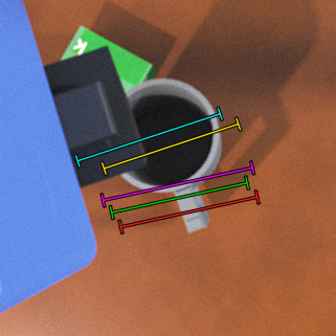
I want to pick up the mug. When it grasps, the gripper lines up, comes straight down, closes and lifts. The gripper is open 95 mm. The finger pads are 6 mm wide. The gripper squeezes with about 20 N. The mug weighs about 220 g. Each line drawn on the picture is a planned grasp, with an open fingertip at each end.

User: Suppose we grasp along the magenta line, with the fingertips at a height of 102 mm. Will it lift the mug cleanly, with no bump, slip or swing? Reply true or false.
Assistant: false
